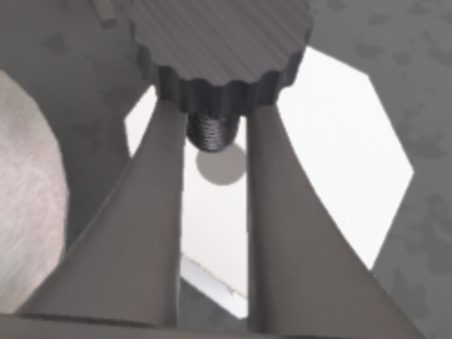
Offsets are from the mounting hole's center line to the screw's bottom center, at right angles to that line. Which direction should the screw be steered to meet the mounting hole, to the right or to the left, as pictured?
It should be steered to the right.

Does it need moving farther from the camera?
Yes.

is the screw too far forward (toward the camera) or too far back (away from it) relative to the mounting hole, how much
too far forward, 4 mm
